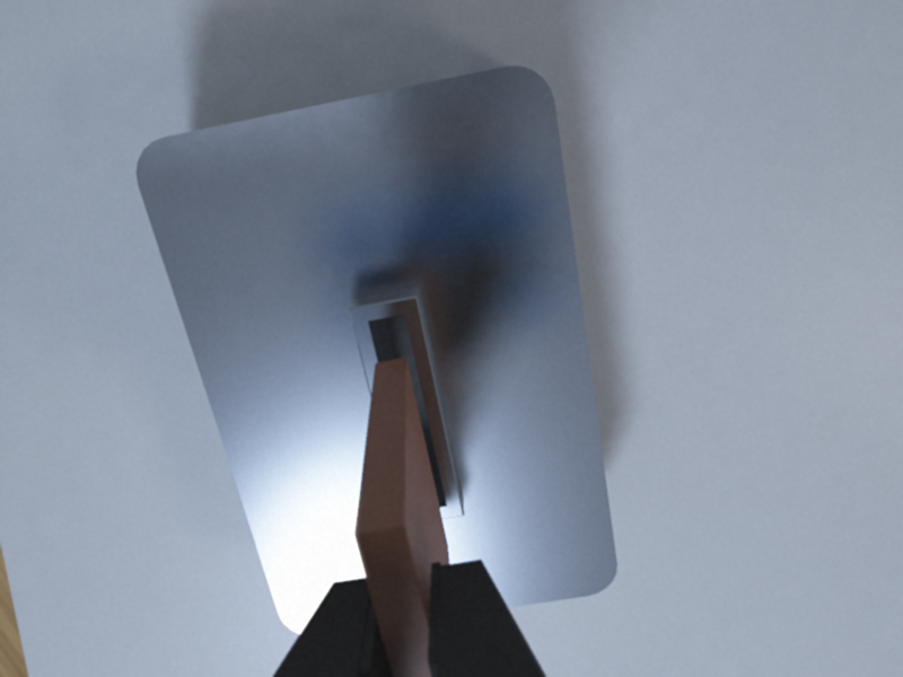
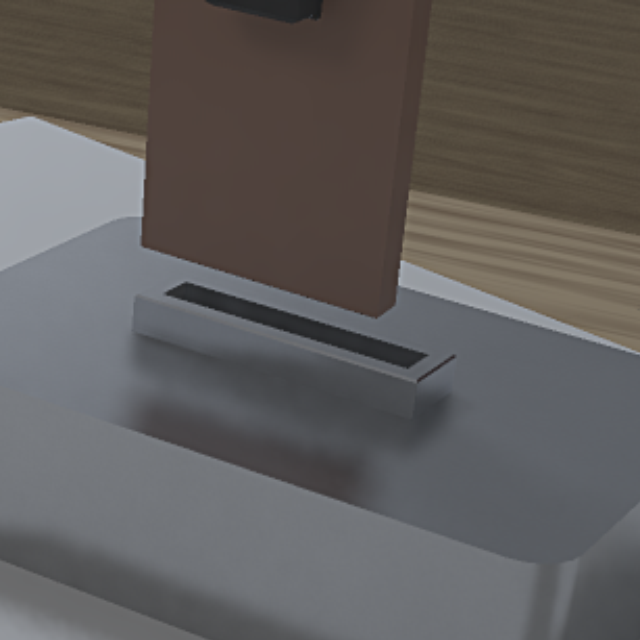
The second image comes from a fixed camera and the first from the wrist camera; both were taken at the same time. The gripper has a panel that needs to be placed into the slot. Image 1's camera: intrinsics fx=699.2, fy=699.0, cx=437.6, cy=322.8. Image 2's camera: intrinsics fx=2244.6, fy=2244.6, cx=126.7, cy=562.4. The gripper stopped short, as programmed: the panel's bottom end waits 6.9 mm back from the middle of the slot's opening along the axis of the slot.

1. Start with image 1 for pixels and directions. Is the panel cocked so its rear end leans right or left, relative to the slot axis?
Right
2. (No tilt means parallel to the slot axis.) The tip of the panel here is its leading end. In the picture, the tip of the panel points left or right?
left
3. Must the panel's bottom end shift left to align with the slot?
Yes
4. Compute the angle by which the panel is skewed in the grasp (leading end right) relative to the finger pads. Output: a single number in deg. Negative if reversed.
-3
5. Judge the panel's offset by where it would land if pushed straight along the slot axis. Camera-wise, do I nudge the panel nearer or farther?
nearer
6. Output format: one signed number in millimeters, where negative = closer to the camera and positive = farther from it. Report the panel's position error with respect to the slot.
6.0
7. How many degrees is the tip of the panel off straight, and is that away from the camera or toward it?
2°, away from the camera
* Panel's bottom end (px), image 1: [413, 458]
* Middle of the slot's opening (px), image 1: [409, 418]
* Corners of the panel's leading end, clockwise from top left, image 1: [375, 362], [406, 356], [448, 545], [420, 550]
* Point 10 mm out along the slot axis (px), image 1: [406, 439]
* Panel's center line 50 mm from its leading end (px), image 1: [415, 623]
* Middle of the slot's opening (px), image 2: [293, 323]
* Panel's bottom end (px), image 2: [265, 276]
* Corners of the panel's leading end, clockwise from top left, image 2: [140, 247], [160, 235], [395, 306], [377, 319]
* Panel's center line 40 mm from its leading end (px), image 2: [285, 46]
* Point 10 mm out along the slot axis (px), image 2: [299, 268]
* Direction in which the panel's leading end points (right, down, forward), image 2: [-0.05, 0.85, 0.52]
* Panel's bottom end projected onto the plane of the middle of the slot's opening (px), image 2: [261, 314]
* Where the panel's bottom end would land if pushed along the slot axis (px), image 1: [415, 442]
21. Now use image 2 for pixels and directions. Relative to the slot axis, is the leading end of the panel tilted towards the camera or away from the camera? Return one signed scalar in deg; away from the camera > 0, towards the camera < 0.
3
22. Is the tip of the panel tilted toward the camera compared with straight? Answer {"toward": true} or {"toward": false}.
{"toward": false}
